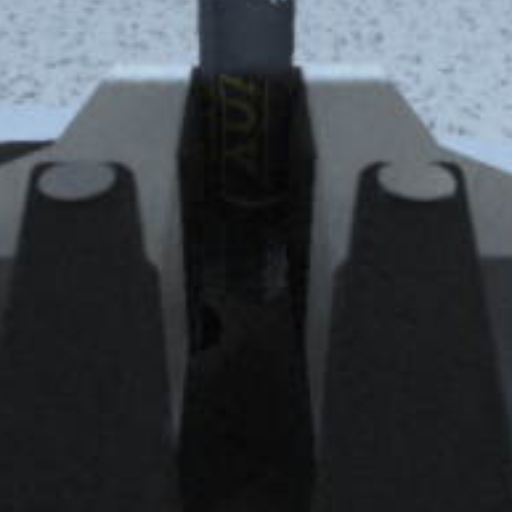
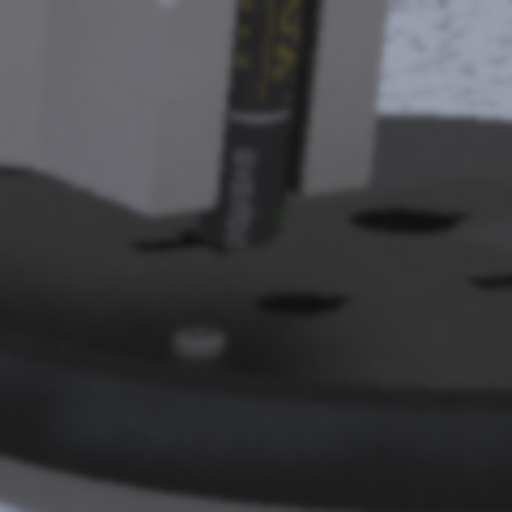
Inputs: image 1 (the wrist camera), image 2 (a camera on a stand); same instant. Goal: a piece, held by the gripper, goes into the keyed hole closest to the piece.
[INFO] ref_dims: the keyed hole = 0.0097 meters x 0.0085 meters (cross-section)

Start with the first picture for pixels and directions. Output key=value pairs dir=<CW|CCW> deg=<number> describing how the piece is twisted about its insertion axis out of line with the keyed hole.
dir=CCW deg=8

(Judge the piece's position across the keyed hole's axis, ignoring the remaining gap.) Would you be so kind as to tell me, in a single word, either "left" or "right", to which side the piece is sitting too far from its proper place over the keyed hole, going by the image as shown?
right

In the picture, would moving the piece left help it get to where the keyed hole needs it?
Yes

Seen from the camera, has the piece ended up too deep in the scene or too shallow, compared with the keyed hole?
Too shallow

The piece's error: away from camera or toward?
Toward the camera.

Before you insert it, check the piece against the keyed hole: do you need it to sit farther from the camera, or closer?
Farther

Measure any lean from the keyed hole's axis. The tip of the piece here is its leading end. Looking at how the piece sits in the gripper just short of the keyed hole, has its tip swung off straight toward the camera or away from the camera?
Its tip has swung 4° toward the camera.

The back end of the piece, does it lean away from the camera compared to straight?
Yes
